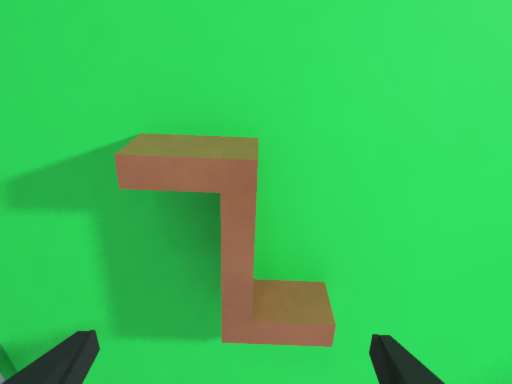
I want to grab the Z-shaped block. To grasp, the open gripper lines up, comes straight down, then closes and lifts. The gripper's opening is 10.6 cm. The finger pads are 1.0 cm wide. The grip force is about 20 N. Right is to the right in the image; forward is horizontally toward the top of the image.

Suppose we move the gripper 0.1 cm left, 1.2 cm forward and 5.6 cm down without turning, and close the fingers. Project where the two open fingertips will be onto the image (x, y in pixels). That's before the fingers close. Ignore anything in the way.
(138, 237) and (341, 239)

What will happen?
It's held firmly, and lifts cleanly.
